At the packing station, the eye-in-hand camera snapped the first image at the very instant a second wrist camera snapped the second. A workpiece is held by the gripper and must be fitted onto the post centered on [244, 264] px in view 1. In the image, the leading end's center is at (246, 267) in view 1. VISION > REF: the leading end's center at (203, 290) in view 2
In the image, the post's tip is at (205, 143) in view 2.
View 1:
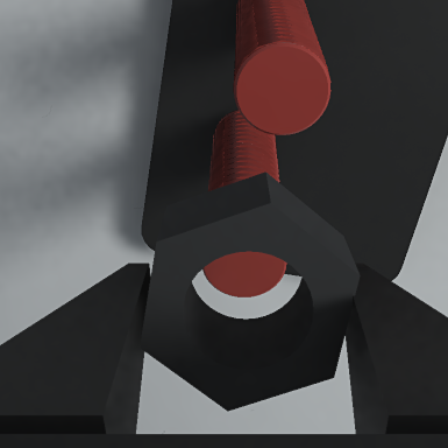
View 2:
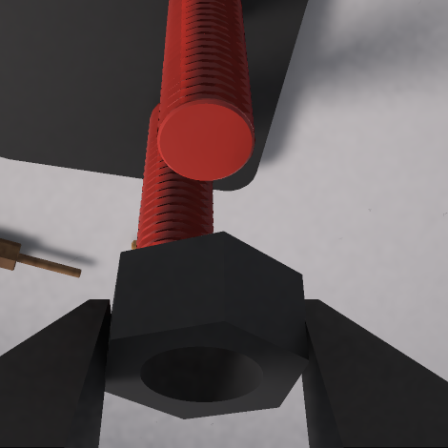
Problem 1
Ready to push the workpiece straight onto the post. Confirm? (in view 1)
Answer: No. Tilt the workpiece's rear end 10 degrees to the far side, pivoting on its leading end. Shift the workpiece 0.6 mm left and 18.8 mm to the far side. Then push it straight on.
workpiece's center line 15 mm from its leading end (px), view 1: (247, 299)
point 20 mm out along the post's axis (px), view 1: (243, 310)
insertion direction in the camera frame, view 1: [0.00, -0.45, 0.89]
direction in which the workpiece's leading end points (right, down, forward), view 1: [-0.02, -0.29, 0.96]
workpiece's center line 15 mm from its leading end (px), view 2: (202, 352)
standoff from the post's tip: 29.6 mm
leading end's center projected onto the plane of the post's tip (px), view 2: (203, 205)
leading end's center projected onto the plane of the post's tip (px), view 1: (246, 202)
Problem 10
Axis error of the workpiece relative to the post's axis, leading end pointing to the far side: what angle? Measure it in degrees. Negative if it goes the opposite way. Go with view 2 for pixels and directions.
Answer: -10
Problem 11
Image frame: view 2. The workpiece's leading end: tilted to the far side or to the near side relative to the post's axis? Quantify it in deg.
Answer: 10 degrees to the near side
